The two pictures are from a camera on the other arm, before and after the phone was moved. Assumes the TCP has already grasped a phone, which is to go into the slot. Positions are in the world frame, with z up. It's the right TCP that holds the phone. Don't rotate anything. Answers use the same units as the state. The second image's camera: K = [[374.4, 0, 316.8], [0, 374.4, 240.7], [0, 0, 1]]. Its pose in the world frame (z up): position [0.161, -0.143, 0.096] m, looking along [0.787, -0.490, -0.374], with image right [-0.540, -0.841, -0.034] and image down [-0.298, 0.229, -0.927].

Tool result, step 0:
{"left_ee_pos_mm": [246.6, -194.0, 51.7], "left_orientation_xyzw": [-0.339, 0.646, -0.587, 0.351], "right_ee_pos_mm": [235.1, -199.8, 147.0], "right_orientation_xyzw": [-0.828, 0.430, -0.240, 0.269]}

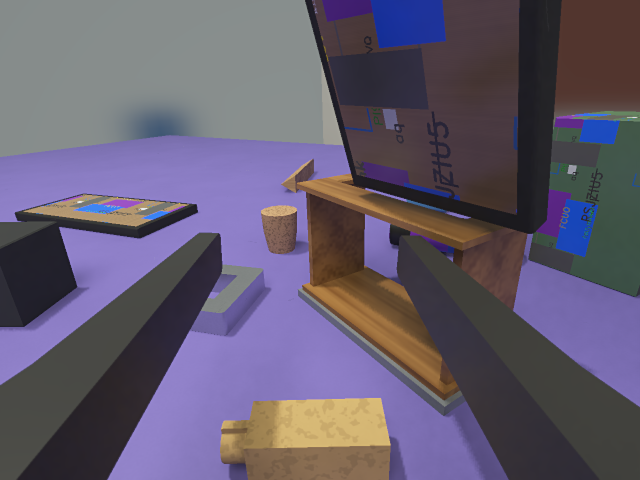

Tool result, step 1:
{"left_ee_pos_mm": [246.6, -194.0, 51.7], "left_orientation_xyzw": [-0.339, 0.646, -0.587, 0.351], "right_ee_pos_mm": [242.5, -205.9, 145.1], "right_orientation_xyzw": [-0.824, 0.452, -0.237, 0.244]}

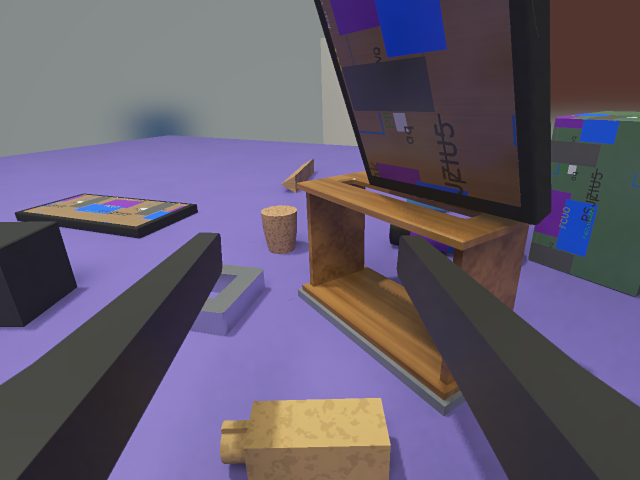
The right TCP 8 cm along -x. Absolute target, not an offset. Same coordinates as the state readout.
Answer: [162.5, -205.9, 145.1]
